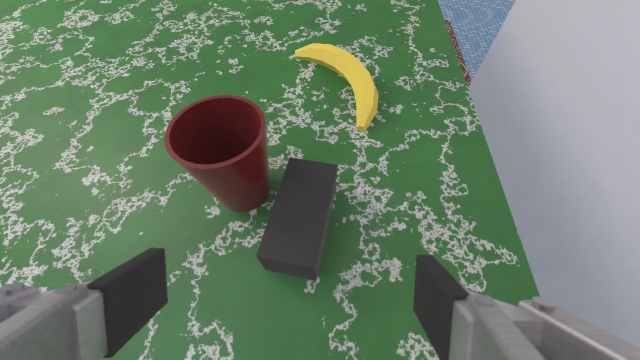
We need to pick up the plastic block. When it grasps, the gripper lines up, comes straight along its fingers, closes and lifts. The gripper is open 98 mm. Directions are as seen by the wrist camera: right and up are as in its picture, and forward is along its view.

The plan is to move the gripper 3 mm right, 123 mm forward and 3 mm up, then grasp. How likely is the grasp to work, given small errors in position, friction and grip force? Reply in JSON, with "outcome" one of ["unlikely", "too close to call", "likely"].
{"outcome": "likely"}

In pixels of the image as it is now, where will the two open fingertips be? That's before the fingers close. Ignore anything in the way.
(252, 221) and (367, 224)

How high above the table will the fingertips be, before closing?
23 mm
